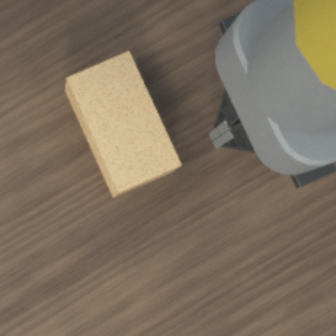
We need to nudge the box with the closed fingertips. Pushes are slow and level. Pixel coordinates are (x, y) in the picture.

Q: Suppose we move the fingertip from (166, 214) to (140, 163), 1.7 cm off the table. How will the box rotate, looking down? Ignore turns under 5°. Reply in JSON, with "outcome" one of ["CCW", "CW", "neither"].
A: {"outcome": "neither"}

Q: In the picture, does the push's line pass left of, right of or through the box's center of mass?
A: Through it

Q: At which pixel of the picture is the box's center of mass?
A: (120, 126)
